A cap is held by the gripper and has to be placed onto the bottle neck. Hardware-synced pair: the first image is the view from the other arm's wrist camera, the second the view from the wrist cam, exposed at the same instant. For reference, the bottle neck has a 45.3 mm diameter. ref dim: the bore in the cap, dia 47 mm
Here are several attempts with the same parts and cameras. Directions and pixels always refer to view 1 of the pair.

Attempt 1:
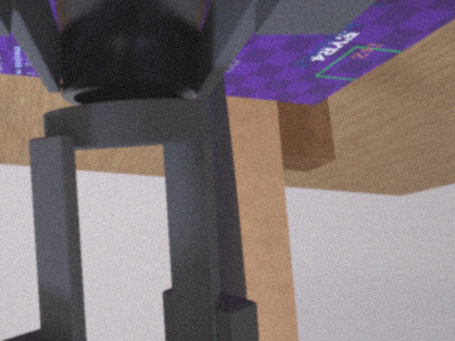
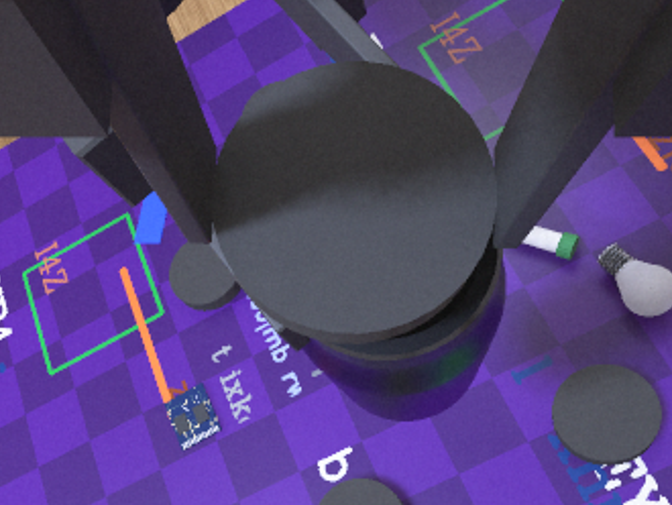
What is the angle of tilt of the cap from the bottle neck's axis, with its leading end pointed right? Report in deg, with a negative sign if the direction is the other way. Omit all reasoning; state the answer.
-5
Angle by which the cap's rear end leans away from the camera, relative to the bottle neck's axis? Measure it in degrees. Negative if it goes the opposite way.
4
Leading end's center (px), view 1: x=122, y=110
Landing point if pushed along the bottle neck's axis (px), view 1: x=122, y=94
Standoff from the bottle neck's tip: 5.1 mm

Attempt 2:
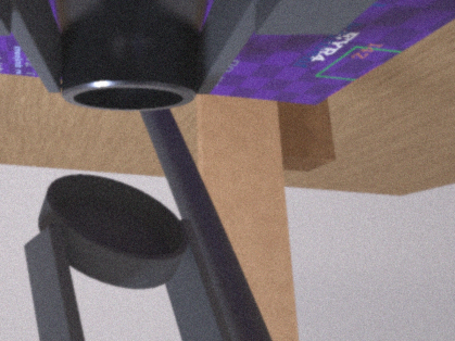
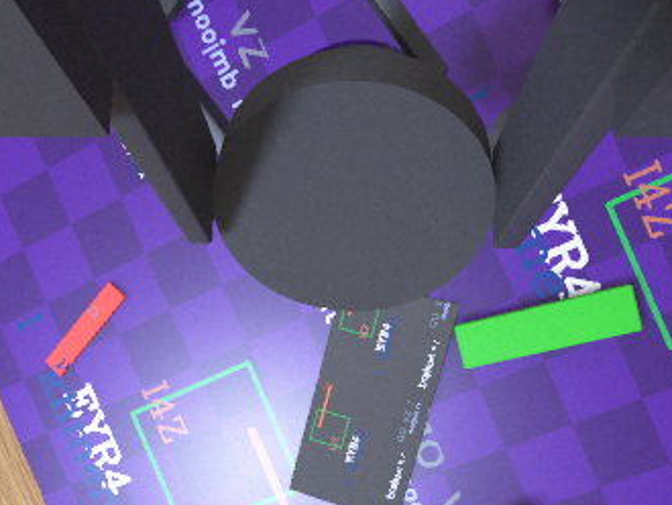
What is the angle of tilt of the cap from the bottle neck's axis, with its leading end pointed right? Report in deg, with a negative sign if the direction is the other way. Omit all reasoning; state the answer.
19
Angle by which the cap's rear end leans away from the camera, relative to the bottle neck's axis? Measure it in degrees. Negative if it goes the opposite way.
24
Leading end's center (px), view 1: x=118, y=211
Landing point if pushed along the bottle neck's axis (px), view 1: x=121, y=101
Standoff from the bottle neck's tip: 38.0 mm

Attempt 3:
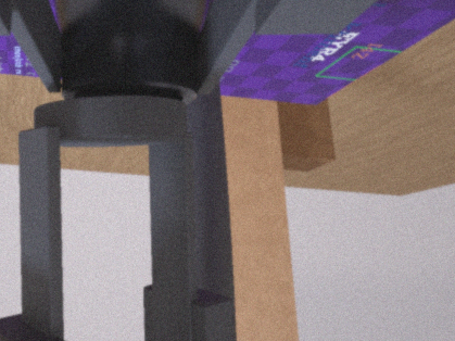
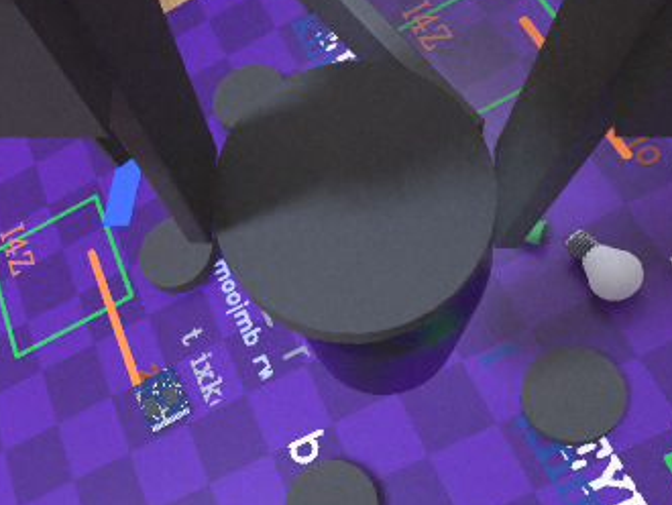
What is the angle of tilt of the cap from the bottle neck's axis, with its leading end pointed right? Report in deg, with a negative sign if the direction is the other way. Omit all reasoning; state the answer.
-3
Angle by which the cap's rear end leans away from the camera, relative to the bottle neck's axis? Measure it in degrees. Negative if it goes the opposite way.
2
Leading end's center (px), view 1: x=108, y=109
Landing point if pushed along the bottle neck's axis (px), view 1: x=109, y=99
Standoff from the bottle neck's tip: 3.4 mm

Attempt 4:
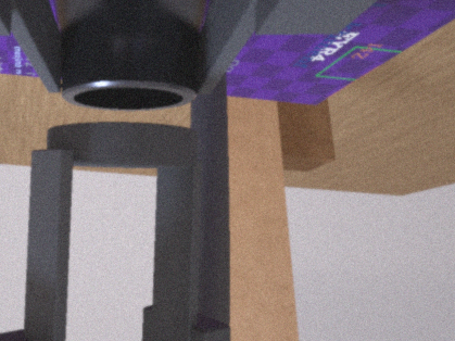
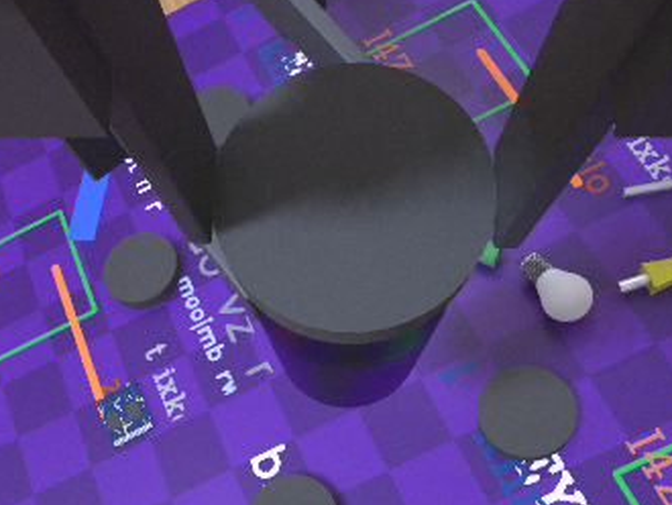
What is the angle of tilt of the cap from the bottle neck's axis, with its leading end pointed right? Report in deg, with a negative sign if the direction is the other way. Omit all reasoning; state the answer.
0
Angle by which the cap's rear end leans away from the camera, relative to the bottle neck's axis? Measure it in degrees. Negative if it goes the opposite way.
0
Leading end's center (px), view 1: x=121, y=132
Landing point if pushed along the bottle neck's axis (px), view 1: x=121, y=101
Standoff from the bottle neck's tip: 10.9 mm
